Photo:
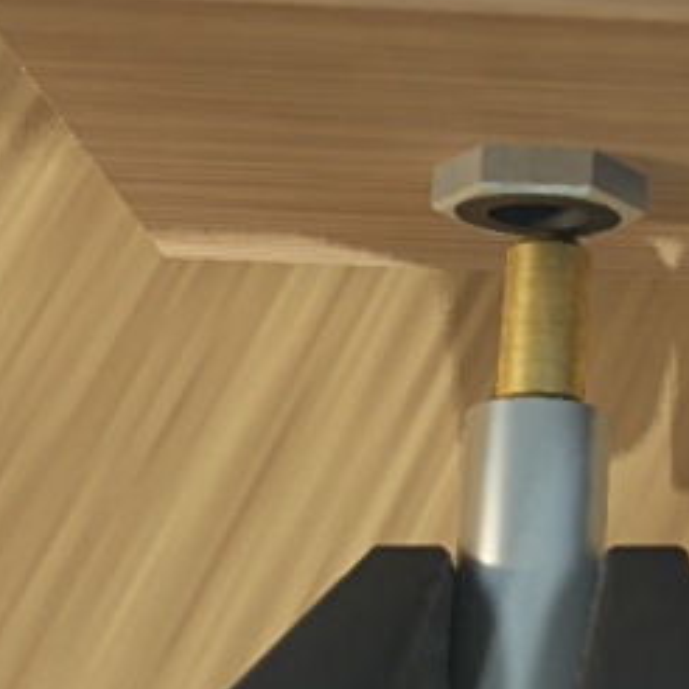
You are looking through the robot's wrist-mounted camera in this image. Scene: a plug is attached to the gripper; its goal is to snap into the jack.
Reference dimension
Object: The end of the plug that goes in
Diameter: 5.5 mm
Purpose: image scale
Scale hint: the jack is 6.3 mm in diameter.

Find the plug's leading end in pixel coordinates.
(550, 241)

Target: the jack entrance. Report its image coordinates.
(537, 215)

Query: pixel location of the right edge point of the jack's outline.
(588, 218)

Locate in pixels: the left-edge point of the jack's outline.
(487, 212)

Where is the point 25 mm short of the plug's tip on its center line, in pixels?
(524, 656)

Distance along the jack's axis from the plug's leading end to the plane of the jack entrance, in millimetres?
0.3 mm

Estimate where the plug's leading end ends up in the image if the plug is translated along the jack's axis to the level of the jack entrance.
(550, 237)

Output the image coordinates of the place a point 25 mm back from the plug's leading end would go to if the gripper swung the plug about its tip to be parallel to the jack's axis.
(520, 659)

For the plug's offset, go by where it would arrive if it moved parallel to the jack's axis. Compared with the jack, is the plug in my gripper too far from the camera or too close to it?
It's too far from the camera.

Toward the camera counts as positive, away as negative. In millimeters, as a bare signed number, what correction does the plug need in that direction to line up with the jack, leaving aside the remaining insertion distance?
5.6

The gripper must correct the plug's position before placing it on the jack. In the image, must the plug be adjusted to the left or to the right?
To the left

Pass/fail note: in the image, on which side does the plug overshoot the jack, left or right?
Right
